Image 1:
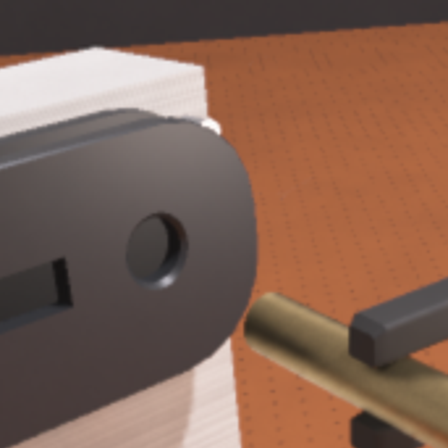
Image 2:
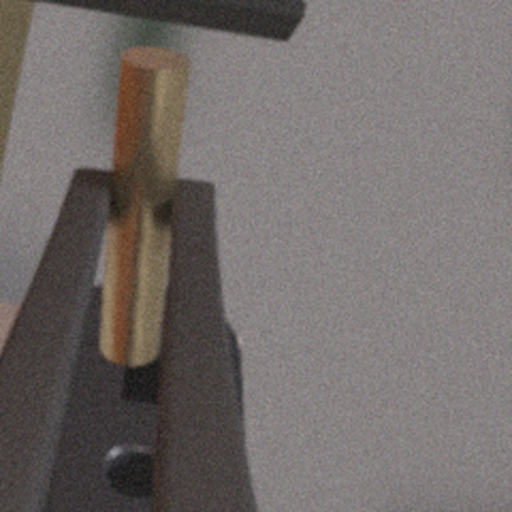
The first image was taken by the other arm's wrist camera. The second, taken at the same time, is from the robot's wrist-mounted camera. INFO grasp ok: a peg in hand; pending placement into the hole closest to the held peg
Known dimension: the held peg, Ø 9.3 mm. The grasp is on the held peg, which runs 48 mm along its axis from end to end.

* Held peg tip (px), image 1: (268, 322)
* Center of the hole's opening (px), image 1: (157, 251)
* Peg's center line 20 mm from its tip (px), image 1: (356, 368)
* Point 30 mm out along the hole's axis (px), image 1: (283, 293)
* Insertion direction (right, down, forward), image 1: [-0.70, -0.30, 0.65]
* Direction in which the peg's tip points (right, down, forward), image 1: [-0.64, -0.37, 0.68]
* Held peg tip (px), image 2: (129, 346)
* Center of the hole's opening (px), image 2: (136, 470)
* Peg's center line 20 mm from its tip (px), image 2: (138, 240)
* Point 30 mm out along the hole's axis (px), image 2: (155, 355)
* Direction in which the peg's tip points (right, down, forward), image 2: [-0.14, 0.94, 0.31]
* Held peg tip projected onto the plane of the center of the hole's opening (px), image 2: (114, 458)
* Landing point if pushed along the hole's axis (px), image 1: (149, 279)

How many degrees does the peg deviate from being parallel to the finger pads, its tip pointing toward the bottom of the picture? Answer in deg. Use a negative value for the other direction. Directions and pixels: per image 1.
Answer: 0

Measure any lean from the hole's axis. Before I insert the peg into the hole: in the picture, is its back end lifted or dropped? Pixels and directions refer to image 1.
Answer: Dropped

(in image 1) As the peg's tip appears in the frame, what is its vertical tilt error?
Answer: Tip tilted up

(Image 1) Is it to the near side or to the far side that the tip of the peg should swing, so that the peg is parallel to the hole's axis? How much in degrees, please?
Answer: Near side, 3°

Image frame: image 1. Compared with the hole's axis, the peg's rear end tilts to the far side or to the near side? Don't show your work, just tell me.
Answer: Near side
